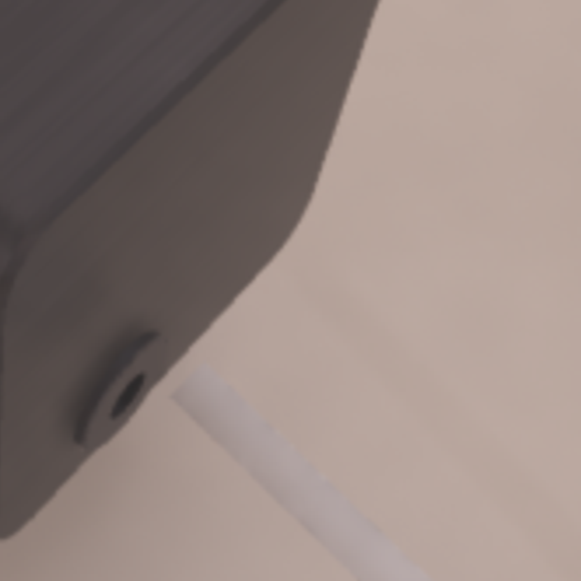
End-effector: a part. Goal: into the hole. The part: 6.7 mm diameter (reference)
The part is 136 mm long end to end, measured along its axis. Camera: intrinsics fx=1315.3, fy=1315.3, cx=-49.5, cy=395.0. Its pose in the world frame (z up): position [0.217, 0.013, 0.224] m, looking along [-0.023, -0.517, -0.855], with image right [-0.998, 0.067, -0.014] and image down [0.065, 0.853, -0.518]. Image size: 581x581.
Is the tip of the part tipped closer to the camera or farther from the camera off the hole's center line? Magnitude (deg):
closer, 9.7°

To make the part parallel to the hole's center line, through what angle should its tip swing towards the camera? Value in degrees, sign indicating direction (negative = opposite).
-9.7

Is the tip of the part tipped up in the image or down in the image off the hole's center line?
up

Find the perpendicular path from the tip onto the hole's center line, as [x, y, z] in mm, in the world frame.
[0.3, 0.3, -12.4]

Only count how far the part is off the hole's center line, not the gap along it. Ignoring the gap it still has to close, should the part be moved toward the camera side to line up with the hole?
No

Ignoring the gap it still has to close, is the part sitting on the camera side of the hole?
Yes

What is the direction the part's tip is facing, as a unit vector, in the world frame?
[0.64, -0.73, 0.23]

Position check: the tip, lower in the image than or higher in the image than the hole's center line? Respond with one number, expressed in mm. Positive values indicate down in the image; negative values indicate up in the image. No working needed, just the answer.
-7

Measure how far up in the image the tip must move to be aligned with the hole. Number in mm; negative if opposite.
-7

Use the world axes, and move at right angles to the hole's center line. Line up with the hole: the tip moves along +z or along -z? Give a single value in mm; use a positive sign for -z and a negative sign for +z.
12
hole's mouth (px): (128, 396)
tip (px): (187, 379)
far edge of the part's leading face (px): (189, 380)
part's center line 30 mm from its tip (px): (353, 539)
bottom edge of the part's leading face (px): (170, 397)
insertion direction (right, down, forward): [-0.75, -0.56, 0.35]
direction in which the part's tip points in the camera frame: [-0.69, -0.70, 0.17]
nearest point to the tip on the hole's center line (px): (173, 427)
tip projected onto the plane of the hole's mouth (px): (139, 346)
